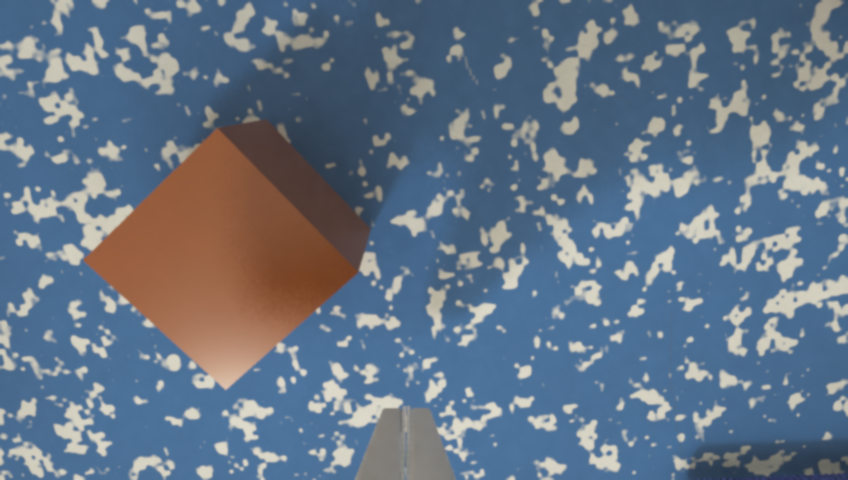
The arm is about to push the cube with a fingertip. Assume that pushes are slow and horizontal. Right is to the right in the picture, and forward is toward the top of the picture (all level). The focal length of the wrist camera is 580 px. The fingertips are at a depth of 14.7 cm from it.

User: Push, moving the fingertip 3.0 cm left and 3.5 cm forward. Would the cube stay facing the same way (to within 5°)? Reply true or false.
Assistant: true
